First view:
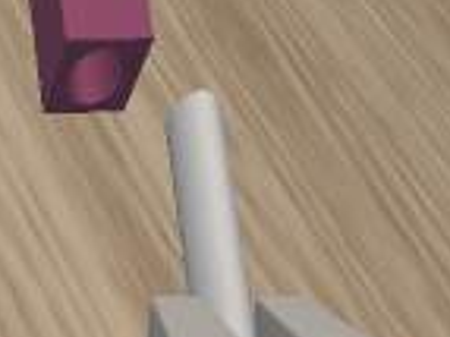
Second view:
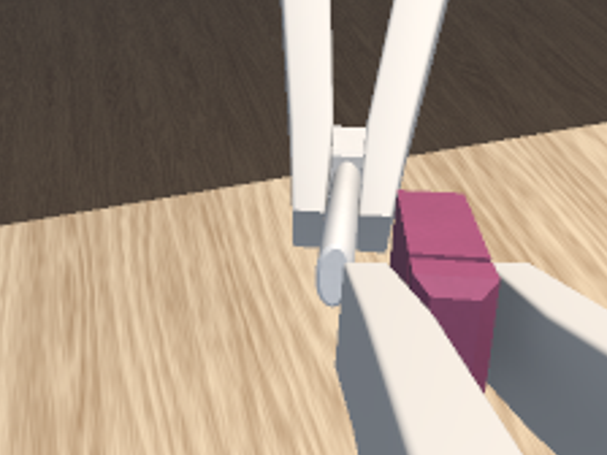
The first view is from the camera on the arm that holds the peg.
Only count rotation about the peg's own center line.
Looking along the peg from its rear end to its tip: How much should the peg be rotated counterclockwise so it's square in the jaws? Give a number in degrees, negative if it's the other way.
0
